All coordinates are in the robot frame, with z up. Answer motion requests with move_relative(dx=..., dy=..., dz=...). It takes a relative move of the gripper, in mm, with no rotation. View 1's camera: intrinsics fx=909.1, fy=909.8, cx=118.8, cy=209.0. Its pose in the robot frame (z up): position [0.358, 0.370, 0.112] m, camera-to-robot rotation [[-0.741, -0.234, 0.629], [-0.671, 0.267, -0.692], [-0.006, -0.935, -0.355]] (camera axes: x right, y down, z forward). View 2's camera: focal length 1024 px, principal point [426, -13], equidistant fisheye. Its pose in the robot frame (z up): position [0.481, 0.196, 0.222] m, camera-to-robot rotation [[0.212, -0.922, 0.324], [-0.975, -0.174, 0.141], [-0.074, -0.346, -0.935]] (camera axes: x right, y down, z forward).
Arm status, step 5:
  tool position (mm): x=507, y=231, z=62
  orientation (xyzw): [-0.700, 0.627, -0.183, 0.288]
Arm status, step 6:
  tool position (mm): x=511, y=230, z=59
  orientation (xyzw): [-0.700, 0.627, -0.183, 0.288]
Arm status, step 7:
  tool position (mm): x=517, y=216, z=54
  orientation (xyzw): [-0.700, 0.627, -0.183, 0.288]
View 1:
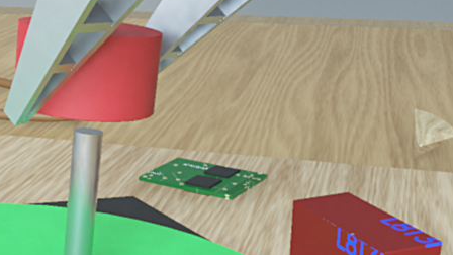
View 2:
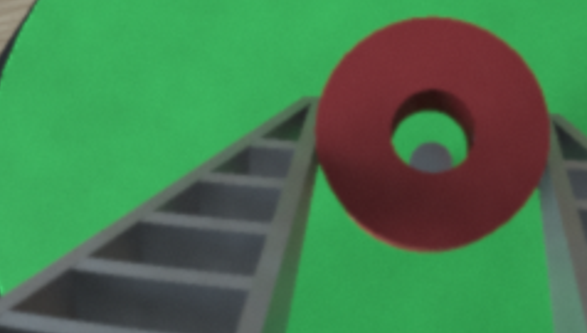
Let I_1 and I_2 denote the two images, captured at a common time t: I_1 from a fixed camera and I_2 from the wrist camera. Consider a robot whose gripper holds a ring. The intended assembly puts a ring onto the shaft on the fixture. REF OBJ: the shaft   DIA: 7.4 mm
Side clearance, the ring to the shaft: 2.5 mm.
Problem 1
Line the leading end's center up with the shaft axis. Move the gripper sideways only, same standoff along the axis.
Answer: move_relative(dx=-2, dy=-1, dz=0)
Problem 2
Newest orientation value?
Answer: [-0.700, 0.627, -0.183, 0.288]
